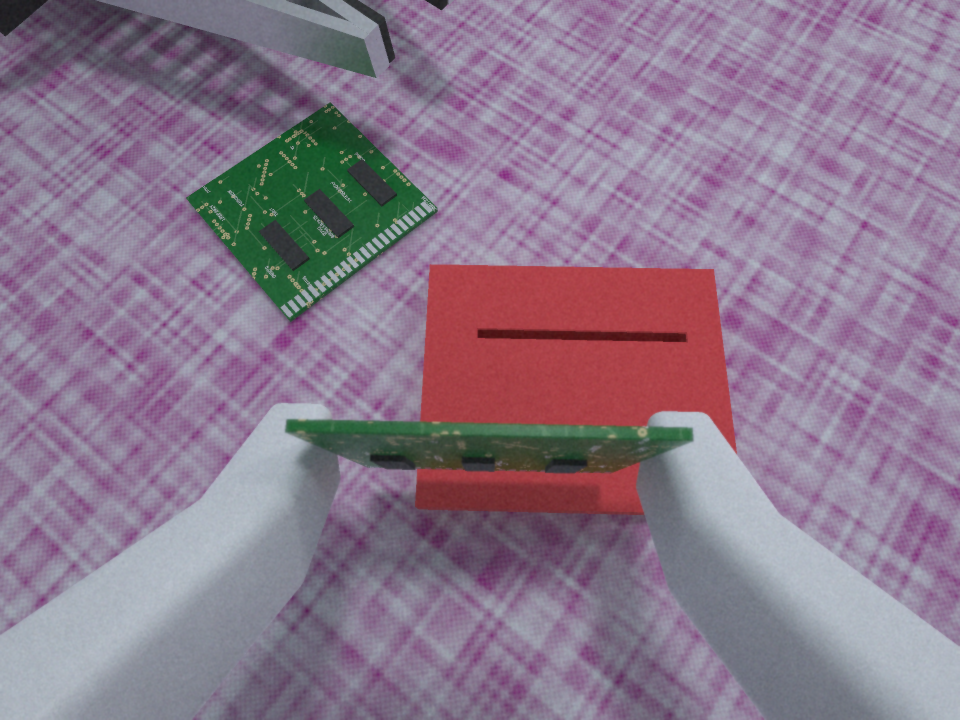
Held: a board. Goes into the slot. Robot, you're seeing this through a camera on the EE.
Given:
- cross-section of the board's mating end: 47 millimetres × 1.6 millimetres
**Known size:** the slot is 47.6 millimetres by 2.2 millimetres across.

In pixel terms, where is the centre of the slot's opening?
x=581, y=335

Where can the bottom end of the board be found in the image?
x=488, y=466

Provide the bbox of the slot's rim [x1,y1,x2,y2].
[477, 328, 686, 341]

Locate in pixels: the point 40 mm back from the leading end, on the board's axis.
x=487, y=437

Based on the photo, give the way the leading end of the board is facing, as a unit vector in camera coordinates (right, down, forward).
[0.02, 0.27, 0.96]

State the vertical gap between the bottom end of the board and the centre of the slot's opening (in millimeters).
10 mm

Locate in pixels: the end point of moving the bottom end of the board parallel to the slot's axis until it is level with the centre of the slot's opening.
x=488, y=473

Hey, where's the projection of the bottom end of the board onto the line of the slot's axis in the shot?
x=588, y=318

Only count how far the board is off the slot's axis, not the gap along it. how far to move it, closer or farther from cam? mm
farther, 37 mm

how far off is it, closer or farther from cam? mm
closer, 37 mm

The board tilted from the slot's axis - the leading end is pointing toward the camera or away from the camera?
Away

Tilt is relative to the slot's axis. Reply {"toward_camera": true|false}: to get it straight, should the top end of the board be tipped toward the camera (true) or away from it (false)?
{"toward_camera": false}

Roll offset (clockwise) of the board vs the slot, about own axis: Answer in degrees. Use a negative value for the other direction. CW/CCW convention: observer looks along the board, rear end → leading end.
0.0
